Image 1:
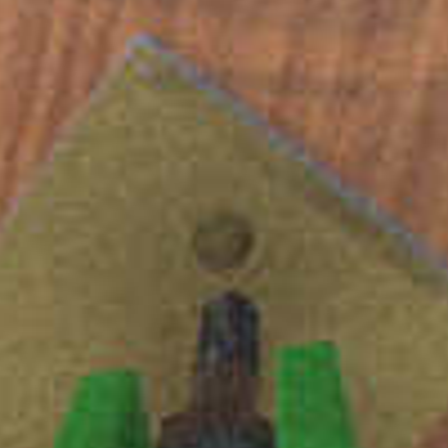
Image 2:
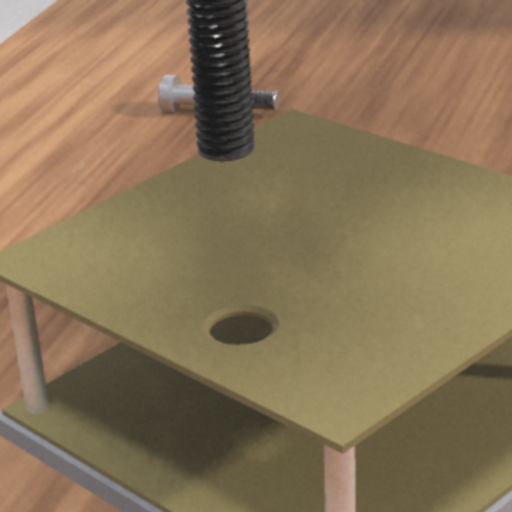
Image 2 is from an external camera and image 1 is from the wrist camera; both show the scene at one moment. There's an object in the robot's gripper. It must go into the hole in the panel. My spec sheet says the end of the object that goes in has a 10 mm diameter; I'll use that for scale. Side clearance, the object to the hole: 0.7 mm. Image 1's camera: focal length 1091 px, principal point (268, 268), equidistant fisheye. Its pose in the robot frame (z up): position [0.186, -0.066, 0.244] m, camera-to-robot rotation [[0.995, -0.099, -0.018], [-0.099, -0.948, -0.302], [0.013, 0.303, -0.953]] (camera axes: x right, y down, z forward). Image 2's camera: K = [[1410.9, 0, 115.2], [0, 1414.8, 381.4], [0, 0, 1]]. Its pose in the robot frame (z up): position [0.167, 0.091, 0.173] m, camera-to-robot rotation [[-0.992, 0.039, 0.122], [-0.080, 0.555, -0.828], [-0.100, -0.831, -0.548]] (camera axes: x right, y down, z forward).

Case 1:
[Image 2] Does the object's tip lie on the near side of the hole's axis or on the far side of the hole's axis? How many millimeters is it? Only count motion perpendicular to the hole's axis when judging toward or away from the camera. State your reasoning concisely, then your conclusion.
Image 2: tip at (226, 150), hole at (240, 324)
Image 1: tip at (229, 317), hole at (226, 242)
Let g be the gap along the axis, d the offset away from image 2's camera, and s the offset to the right in image 2
s ≈ -0.7 mm
In image 2 it looks 29.3 mm out along the axis: 0.85 g + 0.52 d = 29.3
In image 1 it looks 12.5 mm out along the axis: 0.28 g + 0.93 d + 0.22 s = 12.5
Solving: g = 32.0 mm, d = 4.0 mm
Answer: 4.0 mm to the far side

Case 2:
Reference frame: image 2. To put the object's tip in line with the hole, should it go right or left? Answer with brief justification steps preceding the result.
Tip at (226, 150), hole at (240, 324)
Gap along the axis ≈ 31.9 mm
Pushed straight in, it lands at (236, 313)
Its miss has a component of 4.0 px left
Scale that way ≈ 5.6 px/mm
Offset = 4.0 / 5.6 = 0.7 mm
Answer: right
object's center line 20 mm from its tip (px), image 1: (226, 364)
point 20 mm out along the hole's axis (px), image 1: (223, 274)
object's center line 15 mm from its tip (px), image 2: (220, 64)
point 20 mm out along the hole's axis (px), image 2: (234, 224)
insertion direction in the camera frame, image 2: [0.10, 0.83, 0.55]
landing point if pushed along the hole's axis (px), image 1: (232, 261)

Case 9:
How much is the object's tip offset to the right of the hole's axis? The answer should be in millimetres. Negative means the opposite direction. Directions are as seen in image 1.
1.6

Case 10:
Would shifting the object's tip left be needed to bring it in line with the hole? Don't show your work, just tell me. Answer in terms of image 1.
yes
